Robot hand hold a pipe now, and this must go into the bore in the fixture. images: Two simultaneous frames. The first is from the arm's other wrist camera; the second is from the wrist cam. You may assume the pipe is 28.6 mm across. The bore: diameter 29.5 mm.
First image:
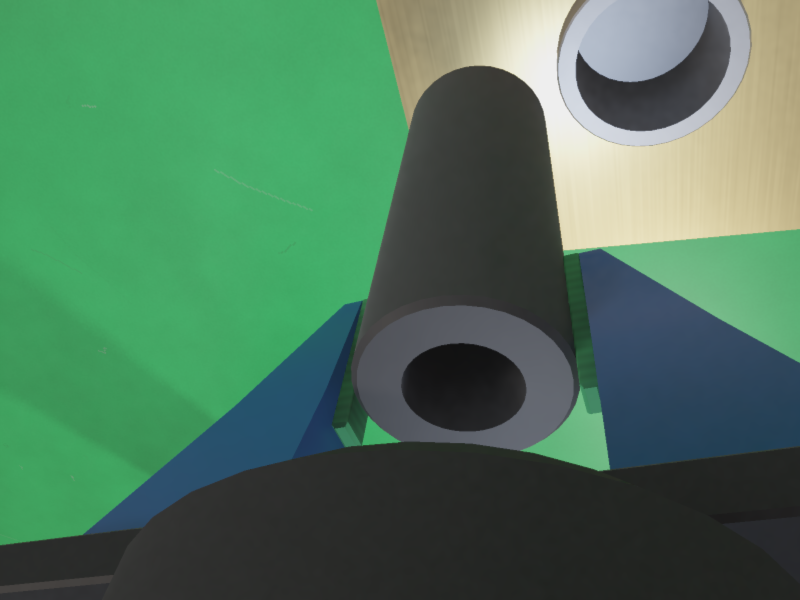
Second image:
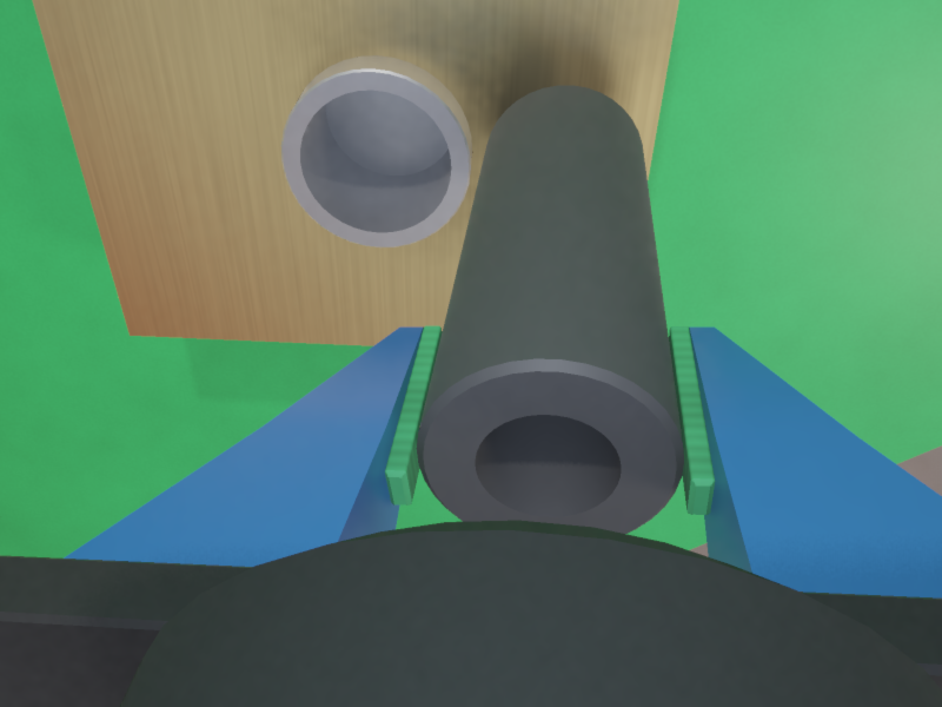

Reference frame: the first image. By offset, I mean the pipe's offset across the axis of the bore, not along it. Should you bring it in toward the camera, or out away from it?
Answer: In toward the camera
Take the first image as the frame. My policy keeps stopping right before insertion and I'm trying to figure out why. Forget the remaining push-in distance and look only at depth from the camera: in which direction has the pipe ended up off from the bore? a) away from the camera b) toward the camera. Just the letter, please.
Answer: a
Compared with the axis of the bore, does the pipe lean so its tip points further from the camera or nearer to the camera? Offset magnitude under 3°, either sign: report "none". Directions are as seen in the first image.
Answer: none
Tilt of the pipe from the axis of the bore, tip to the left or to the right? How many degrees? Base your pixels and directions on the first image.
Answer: Left, 4°
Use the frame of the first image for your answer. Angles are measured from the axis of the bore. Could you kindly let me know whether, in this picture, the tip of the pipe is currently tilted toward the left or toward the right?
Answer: The tip is tilted toward the left.
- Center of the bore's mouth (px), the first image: (650, 63)
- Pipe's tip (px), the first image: (477, 132)
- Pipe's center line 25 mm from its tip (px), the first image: (474, 189)
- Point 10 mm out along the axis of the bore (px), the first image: (655, 83)
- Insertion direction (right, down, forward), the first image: [0.18, -0.64, 0.75]
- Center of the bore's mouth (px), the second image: (375, 165)
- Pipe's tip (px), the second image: (563, 163)
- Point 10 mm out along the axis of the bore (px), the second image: (368, 188)
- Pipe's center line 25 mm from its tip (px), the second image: (559, 231)
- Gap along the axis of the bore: 8.2 mm
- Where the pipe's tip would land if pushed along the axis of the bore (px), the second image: (561, 145)
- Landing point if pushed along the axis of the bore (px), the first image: (481, 115)
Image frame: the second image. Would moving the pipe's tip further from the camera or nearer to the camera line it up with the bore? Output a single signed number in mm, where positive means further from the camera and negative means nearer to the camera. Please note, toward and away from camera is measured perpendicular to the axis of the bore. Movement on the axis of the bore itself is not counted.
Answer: 8.0
